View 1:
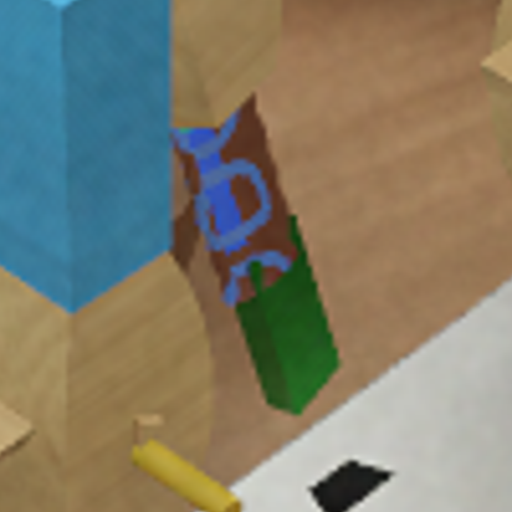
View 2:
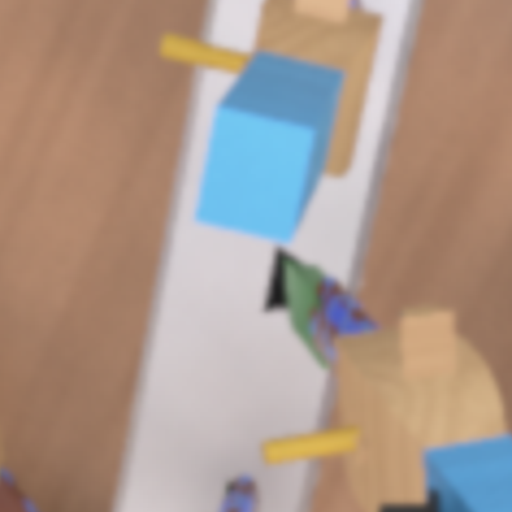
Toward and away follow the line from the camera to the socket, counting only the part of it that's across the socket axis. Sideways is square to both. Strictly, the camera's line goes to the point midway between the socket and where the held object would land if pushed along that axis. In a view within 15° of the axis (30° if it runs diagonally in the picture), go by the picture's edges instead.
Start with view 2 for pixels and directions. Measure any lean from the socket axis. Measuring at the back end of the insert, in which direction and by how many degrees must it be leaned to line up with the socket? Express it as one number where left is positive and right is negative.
+21°
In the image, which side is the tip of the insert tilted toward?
Left
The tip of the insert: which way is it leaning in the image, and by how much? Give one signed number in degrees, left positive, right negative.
21°
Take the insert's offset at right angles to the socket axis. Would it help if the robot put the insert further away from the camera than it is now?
Yes
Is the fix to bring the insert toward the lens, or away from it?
Away from the lens, 4.1 mm.
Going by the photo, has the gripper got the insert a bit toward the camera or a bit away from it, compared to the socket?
A bit toward the camera, 4.1 mm.
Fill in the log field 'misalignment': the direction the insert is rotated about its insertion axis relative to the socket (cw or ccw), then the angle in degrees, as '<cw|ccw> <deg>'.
ccw 16
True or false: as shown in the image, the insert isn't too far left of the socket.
True
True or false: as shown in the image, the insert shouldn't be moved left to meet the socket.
False
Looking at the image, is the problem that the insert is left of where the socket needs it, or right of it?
It's right of it.
